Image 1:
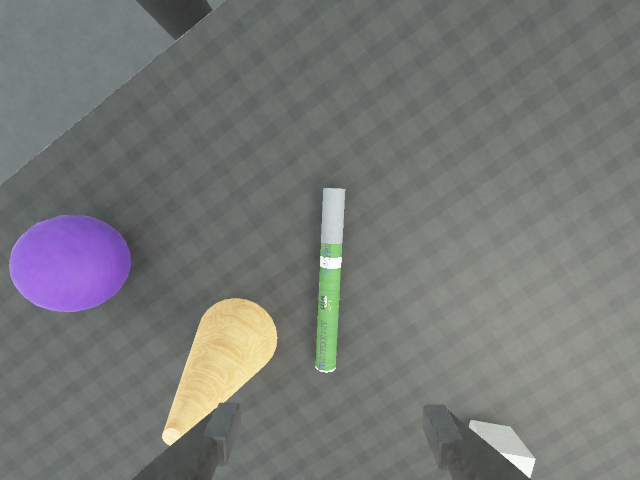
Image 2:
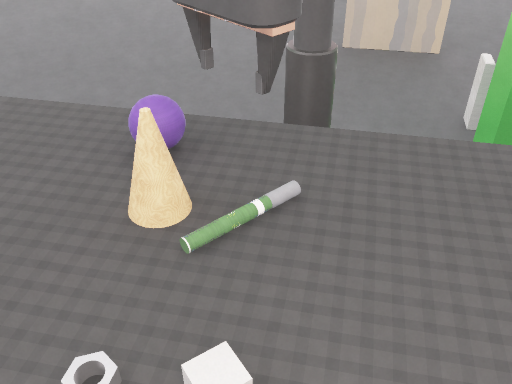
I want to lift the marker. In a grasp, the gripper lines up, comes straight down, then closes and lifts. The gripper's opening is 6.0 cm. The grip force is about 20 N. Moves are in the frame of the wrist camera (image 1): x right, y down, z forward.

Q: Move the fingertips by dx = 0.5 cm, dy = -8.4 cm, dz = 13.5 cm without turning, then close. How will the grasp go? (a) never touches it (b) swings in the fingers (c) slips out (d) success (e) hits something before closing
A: d

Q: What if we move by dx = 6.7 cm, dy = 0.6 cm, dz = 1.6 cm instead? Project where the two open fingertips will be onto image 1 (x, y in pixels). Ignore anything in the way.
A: (425, 408) and (585, 410)

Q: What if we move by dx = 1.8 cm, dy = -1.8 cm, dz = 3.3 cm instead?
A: (300, 333) and (440, 333)

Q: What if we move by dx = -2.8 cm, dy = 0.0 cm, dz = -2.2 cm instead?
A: (116, 458) and (342, 462)

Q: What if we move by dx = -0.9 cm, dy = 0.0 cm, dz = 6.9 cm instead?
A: (254, 347) and (365, 347)
